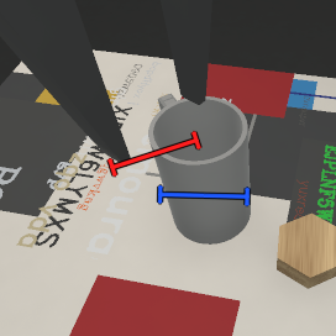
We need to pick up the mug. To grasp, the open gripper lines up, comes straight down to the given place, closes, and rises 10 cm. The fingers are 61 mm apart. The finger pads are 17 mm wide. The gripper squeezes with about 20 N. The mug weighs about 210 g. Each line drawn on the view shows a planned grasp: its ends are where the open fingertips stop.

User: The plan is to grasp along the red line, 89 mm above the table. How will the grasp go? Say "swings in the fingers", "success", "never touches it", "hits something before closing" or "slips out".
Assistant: success
